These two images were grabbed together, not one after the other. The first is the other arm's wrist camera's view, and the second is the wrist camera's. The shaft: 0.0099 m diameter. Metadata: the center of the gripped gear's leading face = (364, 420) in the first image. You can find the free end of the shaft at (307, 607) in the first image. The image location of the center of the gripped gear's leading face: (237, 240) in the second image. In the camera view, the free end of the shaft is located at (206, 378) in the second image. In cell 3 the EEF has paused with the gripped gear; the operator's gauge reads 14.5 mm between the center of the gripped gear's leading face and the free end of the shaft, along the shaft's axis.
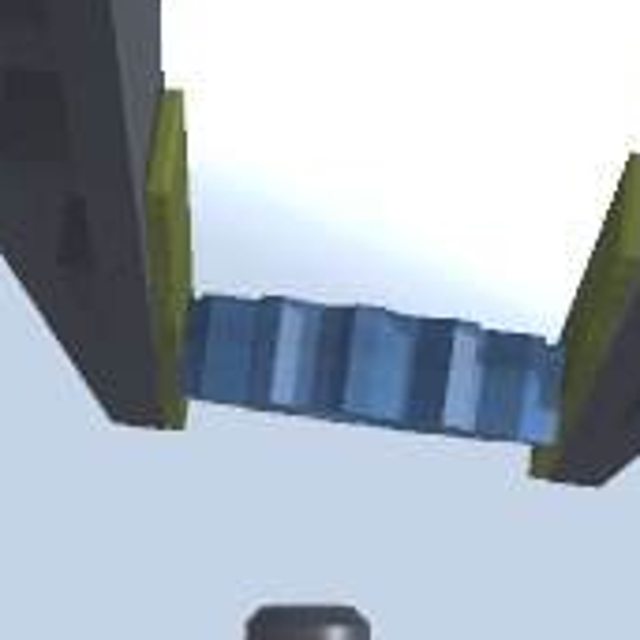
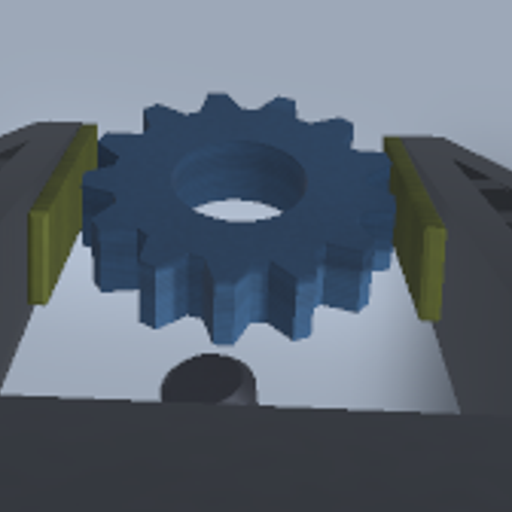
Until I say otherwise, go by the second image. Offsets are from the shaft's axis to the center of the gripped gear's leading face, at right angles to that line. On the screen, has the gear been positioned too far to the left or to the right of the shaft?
It has been positioned too far to the right.

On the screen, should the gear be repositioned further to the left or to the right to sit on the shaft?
It should be repositioned further to the left.

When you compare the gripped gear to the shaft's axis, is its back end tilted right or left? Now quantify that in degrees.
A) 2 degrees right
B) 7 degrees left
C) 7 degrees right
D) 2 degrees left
C

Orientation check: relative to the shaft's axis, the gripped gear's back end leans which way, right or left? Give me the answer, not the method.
right

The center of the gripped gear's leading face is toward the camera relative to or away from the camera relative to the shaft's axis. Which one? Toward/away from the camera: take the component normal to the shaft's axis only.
away

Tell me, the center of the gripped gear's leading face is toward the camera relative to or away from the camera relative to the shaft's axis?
away

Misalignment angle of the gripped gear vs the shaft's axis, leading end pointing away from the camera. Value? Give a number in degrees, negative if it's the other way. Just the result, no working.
1

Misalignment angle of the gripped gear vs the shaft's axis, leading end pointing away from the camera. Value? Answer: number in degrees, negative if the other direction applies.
1
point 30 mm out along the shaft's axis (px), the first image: (307, 210)
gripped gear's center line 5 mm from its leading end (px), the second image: (238, 199)
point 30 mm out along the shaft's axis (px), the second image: (169, 136)
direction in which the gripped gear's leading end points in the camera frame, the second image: [-0.02, 0.82, 0.57]
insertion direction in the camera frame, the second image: [0.11, 0.82, 0.56]
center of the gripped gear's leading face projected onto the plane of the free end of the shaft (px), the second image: (250, 349)
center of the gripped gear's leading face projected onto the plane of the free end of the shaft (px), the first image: (363, 603)
